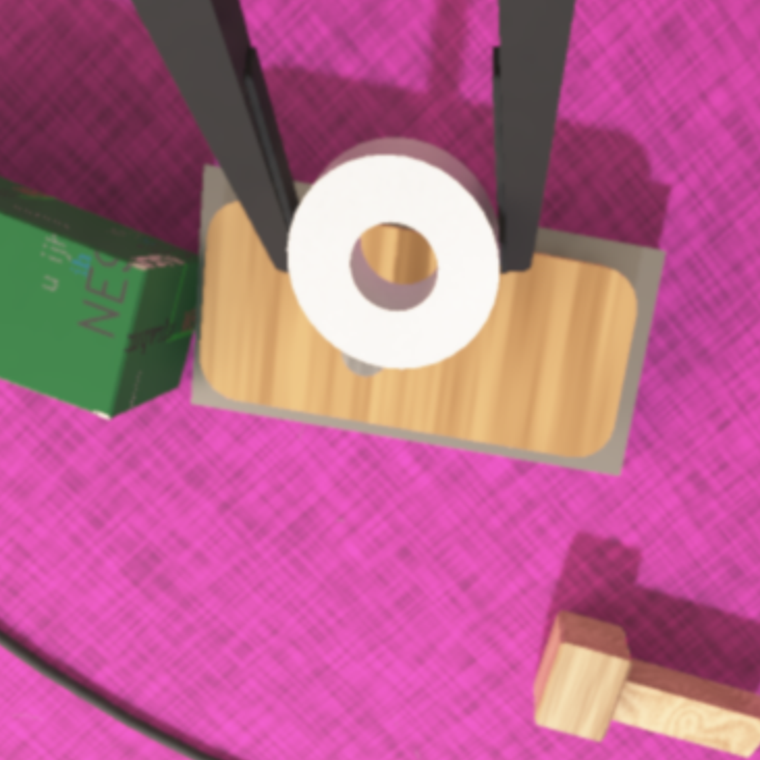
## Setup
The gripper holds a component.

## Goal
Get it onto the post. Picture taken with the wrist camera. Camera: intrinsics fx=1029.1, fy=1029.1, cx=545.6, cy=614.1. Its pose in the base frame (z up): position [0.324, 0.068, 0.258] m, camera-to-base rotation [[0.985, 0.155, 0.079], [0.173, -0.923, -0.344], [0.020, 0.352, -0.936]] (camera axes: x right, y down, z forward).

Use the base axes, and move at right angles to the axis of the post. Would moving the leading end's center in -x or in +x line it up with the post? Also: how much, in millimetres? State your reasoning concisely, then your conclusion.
Move right ≈ -9.4 mm, along [0.98, 0.17, 0.00]
Move down in the image ≈ 16.7 mm, along [0.17, -0.98, 0.00]
x: -9.4 × 0.98 + 16.7 × 0.17 = -6.4 mm
Answer: 6.4 mm -x
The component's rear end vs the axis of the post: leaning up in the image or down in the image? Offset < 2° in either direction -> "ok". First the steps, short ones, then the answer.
Leading end at (402, 242)
10 mm back along its center line: (395, 264)
If it were straight, that would be at (393, 244)
The difference has a component of 20.8 px down in the image
At about 8.65 px/mm, that's 20.8 / 8.65 = 2.4 mm
Its rear end leans asin(2.4 / 10) = 14° that way, so its leading end points up in the image
Answer: down
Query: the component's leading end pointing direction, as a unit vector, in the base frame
[-0.05, 0.24, -0.97]
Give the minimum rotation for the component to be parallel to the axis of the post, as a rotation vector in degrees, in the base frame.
[-14, -3, 0]
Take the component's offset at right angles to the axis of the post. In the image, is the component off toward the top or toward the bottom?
Top
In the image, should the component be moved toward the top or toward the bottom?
Bottom
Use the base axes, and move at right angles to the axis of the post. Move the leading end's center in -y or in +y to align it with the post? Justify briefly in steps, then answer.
Move right ≈ -9.4 mm, along [0.98, 0.17, 0.00]
Move down in the image ≈ 16.7 mm, along [0.17, -0.98, 0.00]
y: -9.4 × 0.17 + 16.7 × -0.98 = -18.0 mm
Answer: -y
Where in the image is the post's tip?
(364, 352)
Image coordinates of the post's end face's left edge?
(341, 352)
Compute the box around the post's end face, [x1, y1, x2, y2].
[341, 328, 388, 376]
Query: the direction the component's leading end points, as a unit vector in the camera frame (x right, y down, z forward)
[-0.02, -0.57, 0.82]
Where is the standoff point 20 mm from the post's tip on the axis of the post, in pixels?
(344, 369)
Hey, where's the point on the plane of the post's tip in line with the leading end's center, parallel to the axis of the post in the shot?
(419, 240)
